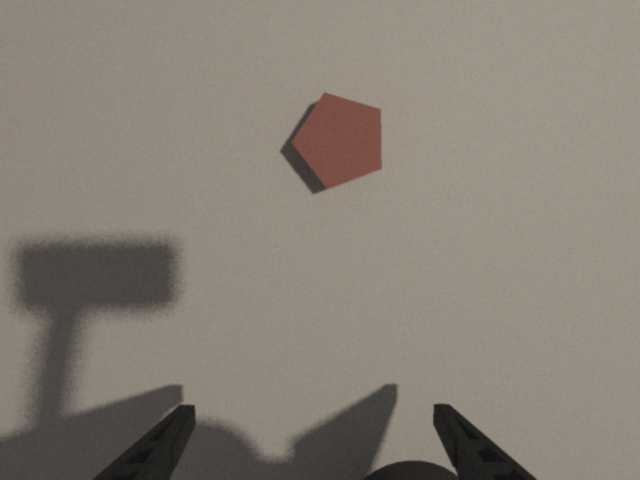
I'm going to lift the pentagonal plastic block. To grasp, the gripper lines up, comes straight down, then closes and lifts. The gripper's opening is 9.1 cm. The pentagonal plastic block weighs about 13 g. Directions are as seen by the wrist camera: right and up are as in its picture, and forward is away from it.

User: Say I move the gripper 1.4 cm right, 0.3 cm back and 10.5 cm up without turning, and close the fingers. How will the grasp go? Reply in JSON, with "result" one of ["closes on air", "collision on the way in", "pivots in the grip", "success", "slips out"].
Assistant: {"result": "closes on air"}

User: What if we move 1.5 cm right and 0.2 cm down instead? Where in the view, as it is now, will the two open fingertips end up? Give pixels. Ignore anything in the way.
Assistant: [233, 420] and [471, 419]

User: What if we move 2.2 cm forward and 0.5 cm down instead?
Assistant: [209, 407] and [420, 406]
